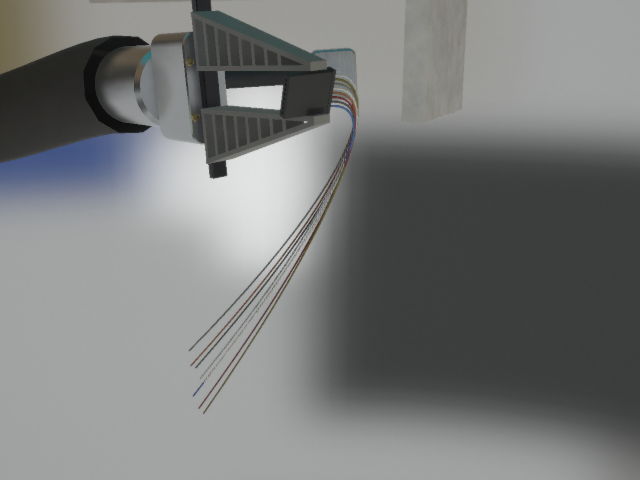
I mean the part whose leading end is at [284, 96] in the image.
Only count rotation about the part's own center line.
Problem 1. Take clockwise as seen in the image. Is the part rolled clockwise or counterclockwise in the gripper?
Clockwise

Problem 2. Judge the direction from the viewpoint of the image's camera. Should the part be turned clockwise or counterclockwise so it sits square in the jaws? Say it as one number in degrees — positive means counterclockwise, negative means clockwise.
19

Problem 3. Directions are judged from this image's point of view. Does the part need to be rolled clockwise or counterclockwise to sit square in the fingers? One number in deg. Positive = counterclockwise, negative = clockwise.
19

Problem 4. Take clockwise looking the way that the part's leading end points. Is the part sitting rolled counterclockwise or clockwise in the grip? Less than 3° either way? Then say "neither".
Counterclockwise

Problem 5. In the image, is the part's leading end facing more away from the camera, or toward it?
Toward
